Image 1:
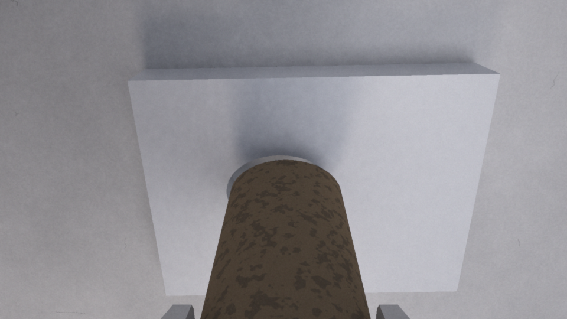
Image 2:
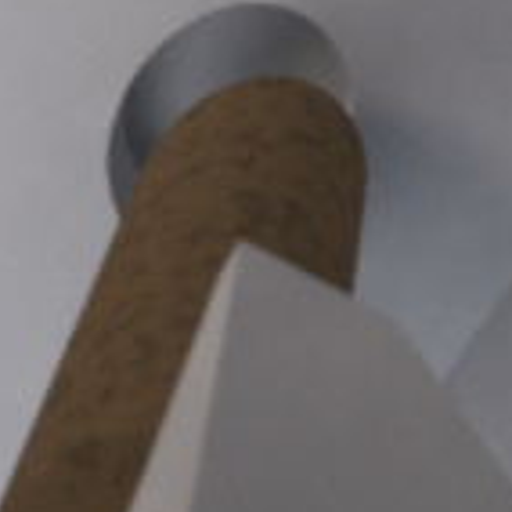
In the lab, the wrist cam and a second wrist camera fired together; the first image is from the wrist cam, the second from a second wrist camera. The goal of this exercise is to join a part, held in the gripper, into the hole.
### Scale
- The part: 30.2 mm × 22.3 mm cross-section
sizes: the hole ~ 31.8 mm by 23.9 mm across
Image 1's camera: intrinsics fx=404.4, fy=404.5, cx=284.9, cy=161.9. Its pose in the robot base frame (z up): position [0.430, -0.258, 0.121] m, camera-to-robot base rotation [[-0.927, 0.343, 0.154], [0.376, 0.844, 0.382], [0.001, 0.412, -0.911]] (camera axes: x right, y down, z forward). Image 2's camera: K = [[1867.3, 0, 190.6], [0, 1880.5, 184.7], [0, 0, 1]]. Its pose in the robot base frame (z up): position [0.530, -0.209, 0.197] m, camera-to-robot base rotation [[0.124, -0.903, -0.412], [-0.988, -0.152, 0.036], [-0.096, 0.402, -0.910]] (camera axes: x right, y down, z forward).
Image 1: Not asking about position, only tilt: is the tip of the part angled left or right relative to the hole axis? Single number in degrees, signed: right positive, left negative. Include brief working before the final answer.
Tip at (285, 196)
30 mm back along its center line: (285, 273)
If it were straight, that would be at (286, 267)
The difference has a component of 0.5 px left
At about 4.87 px/mm, that's 0.5 / 4.87 = 0.1 mm
Its tail end leans asin(0.1 / 30) = 0° that way
Answer: 0
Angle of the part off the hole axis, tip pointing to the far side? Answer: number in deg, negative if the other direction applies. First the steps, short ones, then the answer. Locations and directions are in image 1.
Tip at (285, 196)
30 mm back along its center line: (285, 273)
If it were straight, that would be at (286, 267)
The difference has a component of 5.5 px to the far side
At about 3.9 px/mm, that's 5.5 / 3.9 = 1.4 mm
Its tail end leans asin(1.4 / 30) = 3° that way, so its tip points to the near side
Answer: -3
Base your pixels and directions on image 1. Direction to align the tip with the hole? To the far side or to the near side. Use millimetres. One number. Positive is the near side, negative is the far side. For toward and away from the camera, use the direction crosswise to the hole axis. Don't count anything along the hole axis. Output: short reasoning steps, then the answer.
Image 1: tip at (285, 196), hole at (279, 192)
Image 2: tip at (245, 208), hole at (227, 139)
Let g be the gap along the axis, d the offset away from image 1's camera, and s the offset to the right in image 1
s ≈ 1.7 mm
In image 1 it looks 1.1 mm out along the axis: 0.48 g + 0.88 d - 0.01 s = 1.1
In image 2 it looks 6.4 mm out along the axis: 0.39 g - 0.31 d + 0.87 s = 6.4
Solving: g = 9.5 mm, d = -3.9 mm
Answer: -3.9
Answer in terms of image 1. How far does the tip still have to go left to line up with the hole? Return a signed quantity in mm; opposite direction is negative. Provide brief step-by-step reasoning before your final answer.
Tip at (285, 196), hole at (279, 192)
Gap along the axis ≈ 9.6 mm
Pushed straight in, it lands at (285, 180)
Its miss has a component of 5.8 px right
Scale that way ≈ 3.38 px/mm
Offset = 5.8 / 3.38 = 1.7 mm
Answer: 1.7
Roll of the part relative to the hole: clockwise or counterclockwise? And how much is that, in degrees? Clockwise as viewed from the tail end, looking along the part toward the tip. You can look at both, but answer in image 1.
clockwise, 1°
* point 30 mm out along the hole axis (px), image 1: (278, 254)
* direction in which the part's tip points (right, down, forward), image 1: [0.00, -0.45, 0.89]
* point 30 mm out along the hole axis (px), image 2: (202, 266)
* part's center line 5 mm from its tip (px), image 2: (239, 228)
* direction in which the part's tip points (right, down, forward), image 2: [0.13, -0.38, 0.92]
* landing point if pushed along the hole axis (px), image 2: (251, 171)
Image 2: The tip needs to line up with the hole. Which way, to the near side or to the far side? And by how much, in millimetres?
near side, 3.0 mm
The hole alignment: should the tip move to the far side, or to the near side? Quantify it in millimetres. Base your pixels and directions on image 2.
near side, 3.0 mm
